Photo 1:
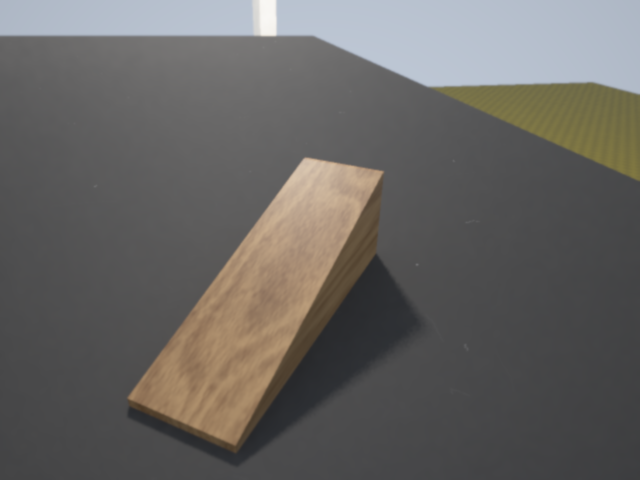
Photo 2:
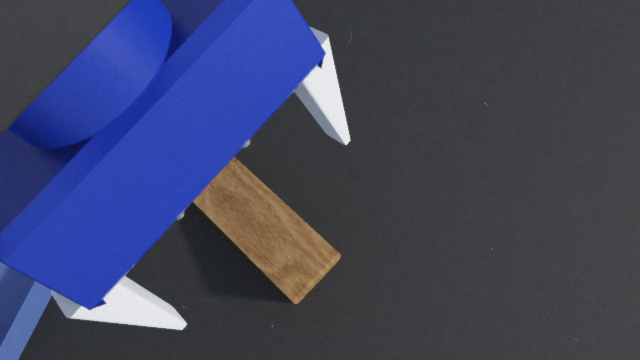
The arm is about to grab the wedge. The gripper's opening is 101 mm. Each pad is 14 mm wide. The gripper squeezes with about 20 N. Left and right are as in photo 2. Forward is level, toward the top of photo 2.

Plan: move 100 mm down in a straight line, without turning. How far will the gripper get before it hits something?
All the way
